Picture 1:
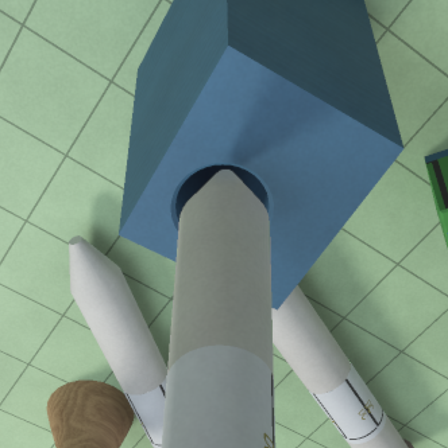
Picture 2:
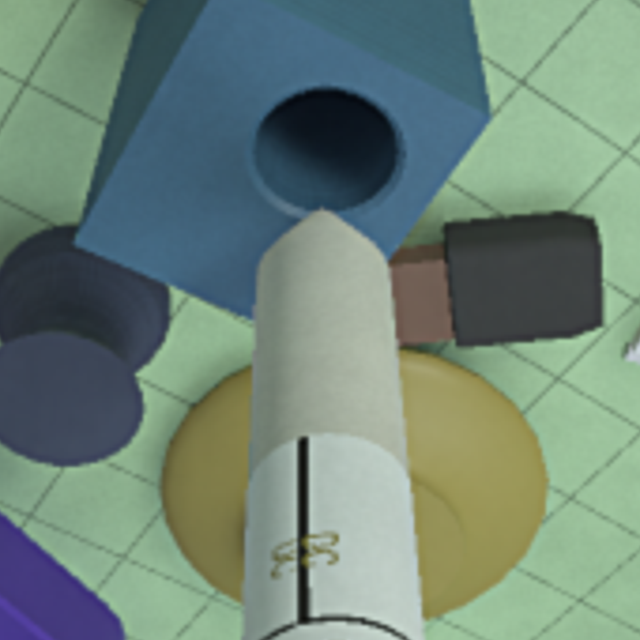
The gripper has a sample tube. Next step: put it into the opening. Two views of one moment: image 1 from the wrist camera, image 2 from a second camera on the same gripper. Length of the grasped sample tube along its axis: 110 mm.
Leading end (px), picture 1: [225, 178]
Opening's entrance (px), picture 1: [222, 209]
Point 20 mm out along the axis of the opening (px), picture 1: [223, 270]
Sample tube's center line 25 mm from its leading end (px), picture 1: [223, 262]
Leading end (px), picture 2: [321, 223]
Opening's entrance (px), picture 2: [325, 155]
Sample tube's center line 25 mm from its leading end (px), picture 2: [324, 330]
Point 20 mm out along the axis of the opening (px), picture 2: [324, 239]
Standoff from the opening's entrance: 3 mm
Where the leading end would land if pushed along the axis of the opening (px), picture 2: [321, 211]
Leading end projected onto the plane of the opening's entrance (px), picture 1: [225, 170]
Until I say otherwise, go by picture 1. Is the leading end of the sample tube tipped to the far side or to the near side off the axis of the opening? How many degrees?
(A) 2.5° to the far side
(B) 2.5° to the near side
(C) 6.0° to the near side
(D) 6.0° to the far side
B
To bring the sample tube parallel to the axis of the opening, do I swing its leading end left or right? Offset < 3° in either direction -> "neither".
neither
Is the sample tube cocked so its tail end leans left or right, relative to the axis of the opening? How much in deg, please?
Left, 1.5°
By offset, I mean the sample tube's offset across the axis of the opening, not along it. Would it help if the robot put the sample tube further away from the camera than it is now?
Yes
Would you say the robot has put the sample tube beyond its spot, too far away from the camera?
No
